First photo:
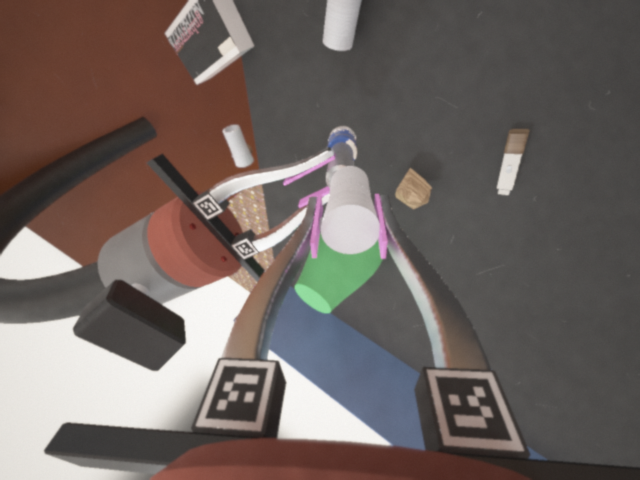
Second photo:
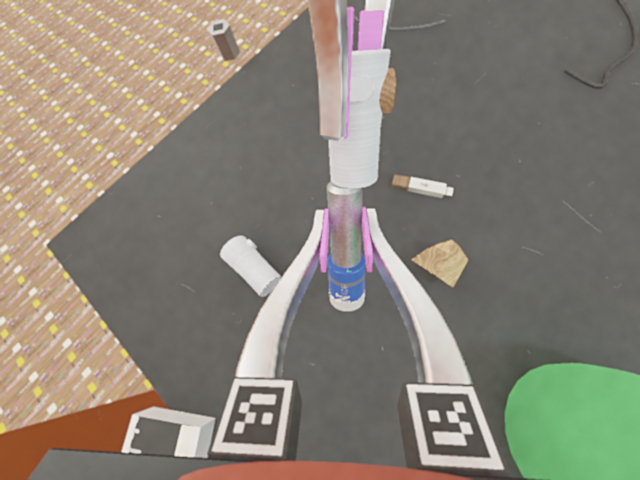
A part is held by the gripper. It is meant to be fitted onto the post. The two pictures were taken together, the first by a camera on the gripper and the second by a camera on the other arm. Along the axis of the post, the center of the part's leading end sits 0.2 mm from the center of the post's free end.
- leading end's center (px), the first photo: (349, 184)
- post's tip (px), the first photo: (340, 180)
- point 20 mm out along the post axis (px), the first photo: (339, 195)
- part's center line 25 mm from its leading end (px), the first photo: (349, 203)
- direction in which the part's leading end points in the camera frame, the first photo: [0.08, -0.59, 0.81]
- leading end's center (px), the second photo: (353, 178)
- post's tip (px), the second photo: (344, 182)
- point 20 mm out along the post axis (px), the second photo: (343, 140)
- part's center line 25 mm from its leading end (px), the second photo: (353, 125)
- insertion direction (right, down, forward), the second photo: [0.07, 0.79, 0.61]
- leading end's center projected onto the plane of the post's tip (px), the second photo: (353, 178)
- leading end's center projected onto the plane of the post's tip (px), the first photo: (349, 183)
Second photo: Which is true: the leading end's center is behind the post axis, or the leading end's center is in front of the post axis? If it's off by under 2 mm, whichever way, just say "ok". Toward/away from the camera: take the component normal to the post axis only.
behind
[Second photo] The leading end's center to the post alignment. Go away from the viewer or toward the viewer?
toward
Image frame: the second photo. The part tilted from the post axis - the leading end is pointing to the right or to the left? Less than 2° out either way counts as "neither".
neither
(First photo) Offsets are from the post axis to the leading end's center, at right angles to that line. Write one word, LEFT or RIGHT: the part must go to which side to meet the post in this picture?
LEFT
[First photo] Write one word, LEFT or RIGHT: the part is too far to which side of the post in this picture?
RIGHT
